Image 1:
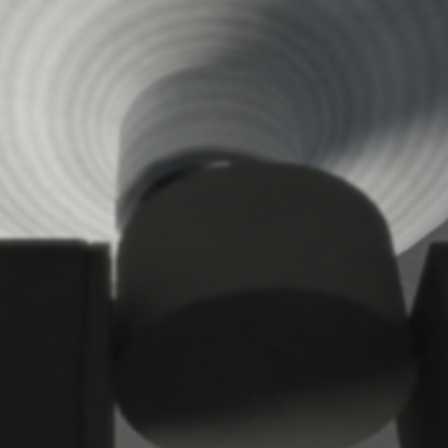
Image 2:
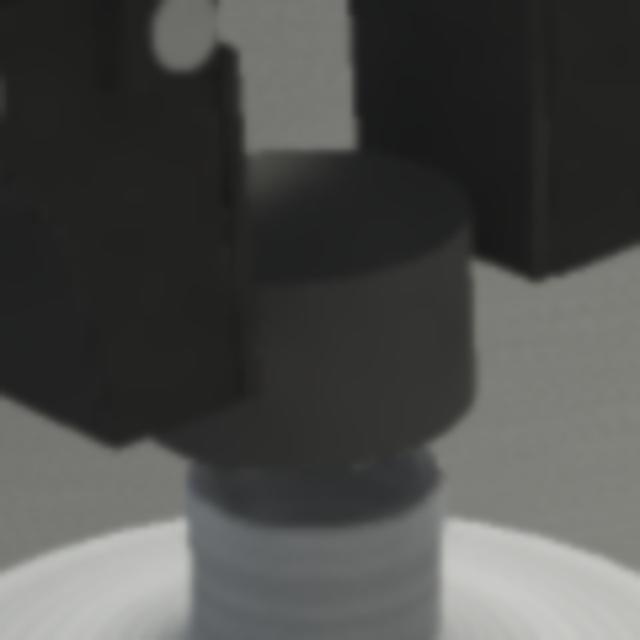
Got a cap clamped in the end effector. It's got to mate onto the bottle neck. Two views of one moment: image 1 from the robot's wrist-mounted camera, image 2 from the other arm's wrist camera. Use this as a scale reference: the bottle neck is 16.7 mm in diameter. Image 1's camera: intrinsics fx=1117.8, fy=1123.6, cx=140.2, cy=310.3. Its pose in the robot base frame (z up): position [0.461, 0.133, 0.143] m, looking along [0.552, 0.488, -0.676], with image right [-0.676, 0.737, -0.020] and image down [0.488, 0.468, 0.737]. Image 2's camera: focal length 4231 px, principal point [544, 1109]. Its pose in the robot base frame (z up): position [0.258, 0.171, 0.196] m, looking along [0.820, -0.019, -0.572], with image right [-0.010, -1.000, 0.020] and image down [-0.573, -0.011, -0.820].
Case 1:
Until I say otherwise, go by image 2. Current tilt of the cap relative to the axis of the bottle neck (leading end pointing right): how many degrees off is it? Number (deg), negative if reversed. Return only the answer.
3
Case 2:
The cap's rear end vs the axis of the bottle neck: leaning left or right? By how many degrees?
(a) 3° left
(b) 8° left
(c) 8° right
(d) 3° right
a
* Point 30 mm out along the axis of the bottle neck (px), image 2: [309, 23]
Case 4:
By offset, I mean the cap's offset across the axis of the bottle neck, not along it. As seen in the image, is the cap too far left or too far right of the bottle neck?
Too far left
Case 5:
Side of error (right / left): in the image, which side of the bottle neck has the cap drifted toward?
Left
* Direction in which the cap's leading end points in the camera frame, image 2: [0.03, 0.83, 0.56]
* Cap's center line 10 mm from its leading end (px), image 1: [261, 361]
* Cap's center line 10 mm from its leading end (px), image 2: [293, 250]
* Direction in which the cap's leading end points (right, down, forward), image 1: [0.00, -0.77, 0.64]
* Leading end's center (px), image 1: [252, 261]
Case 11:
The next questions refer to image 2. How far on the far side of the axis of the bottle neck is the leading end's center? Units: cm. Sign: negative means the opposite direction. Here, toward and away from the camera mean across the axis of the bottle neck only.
-0.38
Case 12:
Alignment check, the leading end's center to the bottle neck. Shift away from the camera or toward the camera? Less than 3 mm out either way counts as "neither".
Away
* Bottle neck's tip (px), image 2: [315, 471]
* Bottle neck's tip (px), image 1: [211, 224]
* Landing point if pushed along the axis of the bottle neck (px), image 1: [248, 203]
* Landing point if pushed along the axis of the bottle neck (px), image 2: [303, 498]
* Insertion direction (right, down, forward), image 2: [-0.02, 0.82, 0.57]
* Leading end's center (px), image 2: [302, 400]
